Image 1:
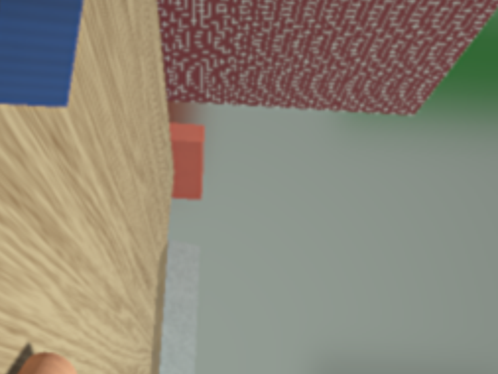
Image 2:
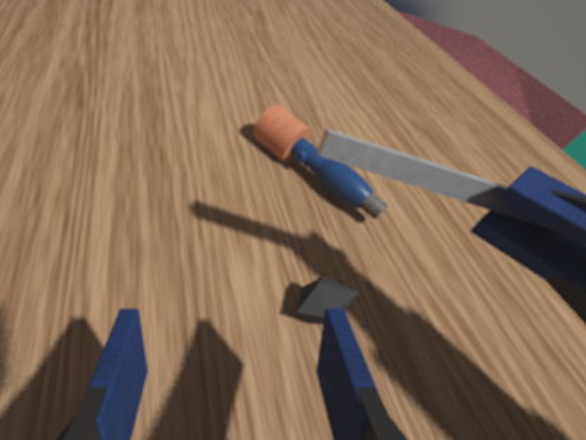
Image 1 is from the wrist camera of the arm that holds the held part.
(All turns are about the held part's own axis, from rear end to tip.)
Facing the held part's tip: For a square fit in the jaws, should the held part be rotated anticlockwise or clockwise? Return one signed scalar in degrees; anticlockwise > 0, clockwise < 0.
-17
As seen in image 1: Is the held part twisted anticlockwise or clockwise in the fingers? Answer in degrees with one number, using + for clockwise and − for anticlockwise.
+17
